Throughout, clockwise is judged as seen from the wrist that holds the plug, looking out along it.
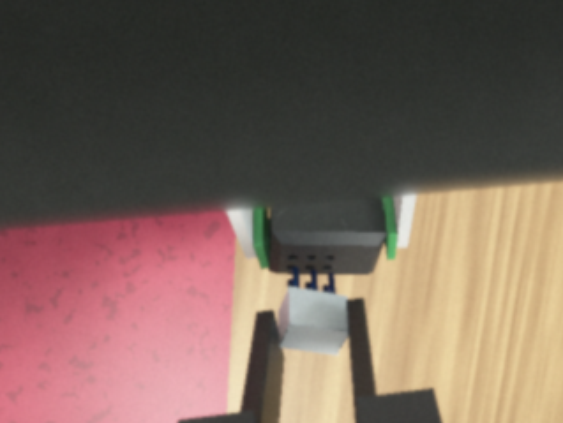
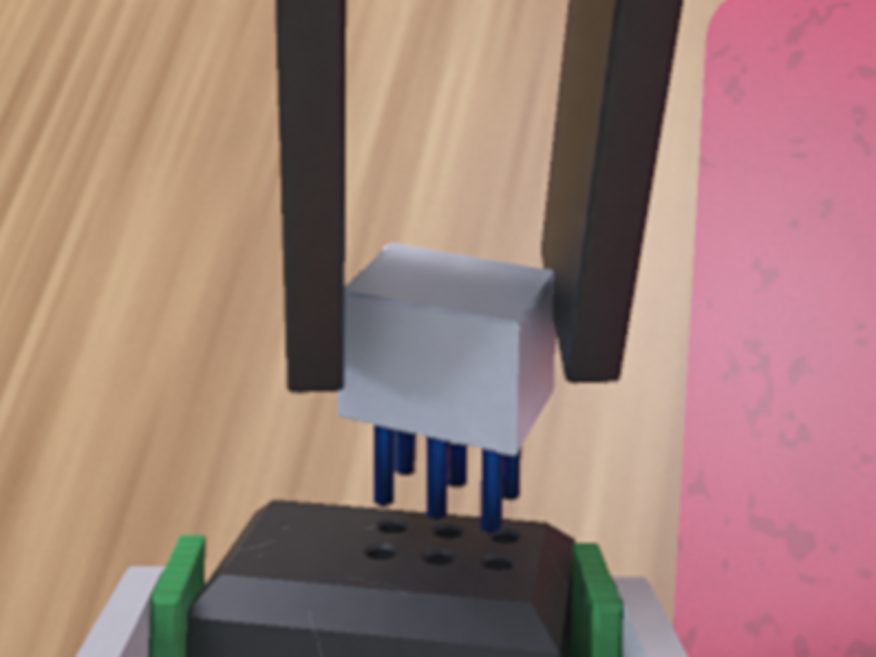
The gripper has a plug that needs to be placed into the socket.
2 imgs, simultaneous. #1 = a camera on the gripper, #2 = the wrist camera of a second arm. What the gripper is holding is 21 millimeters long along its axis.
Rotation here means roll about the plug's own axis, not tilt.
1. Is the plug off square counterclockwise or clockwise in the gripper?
Clockwise
